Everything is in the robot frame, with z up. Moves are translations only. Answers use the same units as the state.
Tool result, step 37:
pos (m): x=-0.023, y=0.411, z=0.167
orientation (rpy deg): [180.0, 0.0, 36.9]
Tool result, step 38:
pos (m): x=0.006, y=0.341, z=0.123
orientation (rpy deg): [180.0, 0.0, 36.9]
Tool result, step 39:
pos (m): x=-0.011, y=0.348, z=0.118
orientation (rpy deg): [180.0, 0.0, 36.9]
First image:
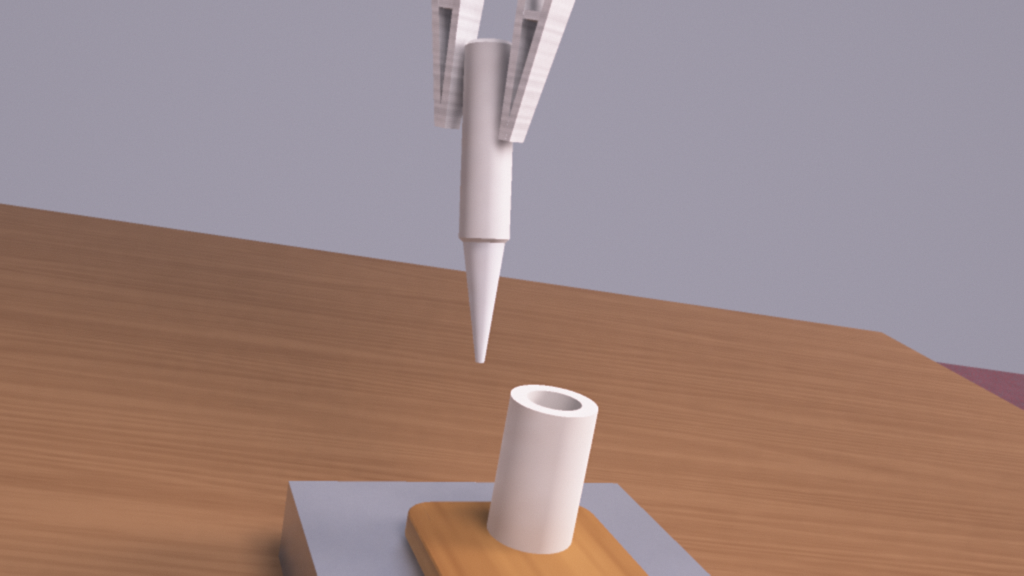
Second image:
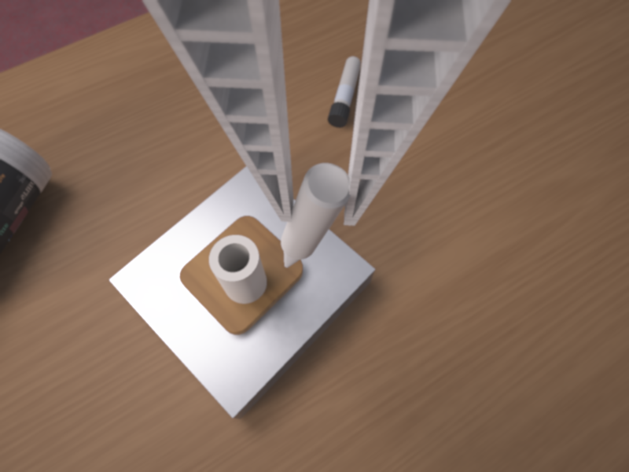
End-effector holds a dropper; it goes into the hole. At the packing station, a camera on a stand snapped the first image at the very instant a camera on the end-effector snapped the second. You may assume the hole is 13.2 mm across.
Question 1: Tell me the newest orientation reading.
[180.0, 0.0, 36.9]

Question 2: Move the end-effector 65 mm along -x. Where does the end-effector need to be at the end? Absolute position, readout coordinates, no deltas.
x=-0.076, y=0.348, z=0.118

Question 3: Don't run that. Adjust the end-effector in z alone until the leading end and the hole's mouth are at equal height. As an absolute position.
x=-0.011, y=0.348, z=0.116
